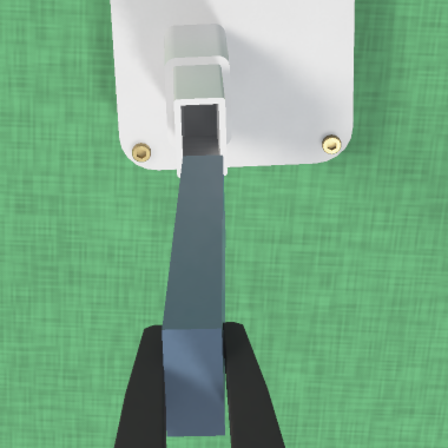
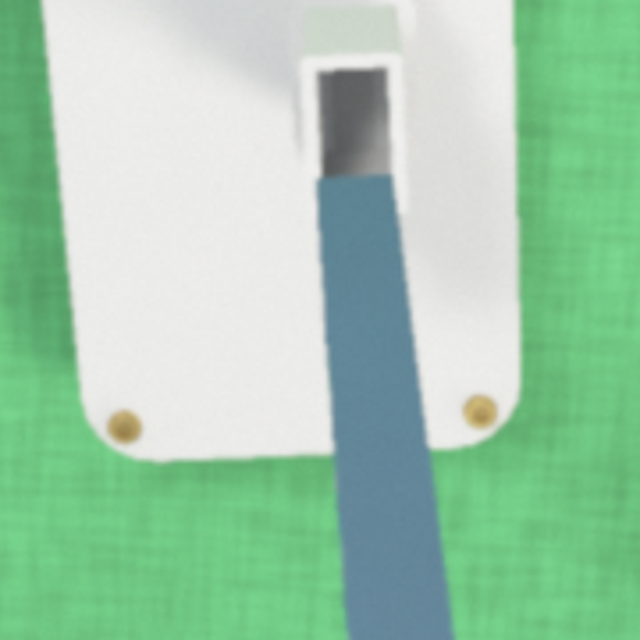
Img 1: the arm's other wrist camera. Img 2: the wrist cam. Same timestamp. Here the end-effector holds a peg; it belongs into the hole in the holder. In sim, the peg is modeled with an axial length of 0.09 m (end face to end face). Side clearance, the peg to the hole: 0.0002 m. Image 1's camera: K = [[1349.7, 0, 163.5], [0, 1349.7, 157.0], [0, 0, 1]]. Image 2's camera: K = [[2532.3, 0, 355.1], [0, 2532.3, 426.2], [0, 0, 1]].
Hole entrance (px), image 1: (200, 138)
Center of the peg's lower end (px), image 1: (204, 193)
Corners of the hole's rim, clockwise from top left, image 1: (180, 105), (218, 103), (220, 170), (183, 171)
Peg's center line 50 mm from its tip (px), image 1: (199, 279)
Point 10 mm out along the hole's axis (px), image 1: (202, 157)
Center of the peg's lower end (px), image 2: (357, 243)
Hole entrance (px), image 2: (354, 136)
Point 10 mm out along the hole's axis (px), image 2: (354, 165)
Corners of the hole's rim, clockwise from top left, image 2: (313, 69), (388, 65), (394, 202), (321, 205)
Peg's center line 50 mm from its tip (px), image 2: (386, 535)
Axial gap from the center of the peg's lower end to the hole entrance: 30.7 mm
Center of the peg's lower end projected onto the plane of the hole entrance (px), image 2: (356, 148)
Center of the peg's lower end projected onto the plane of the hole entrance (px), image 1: (200, 132)
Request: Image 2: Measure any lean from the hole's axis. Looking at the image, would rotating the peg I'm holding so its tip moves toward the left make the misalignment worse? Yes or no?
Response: Yes
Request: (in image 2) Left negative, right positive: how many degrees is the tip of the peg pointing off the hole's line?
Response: -3°
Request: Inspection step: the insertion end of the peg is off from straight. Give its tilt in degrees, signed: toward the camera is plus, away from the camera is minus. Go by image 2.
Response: 10°
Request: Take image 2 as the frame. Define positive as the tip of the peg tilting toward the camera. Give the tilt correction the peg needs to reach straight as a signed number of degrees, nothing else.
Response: -10
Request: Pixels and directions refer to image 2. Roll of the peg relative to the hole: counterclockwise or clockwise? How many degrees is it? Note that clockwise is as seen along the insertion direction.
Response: 0°
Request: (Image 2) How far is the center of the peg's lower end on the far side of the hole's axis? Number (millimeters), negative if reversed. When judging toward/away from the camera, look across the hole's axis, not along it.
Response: 1.4
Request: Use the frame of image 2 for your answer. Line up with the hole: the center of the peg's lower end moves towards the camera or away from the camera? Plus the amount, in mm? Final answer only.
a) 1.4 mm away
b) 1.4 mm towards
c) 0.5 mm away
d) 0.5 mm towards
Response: b
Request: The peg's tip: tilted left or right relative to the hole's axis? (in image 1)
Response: Right
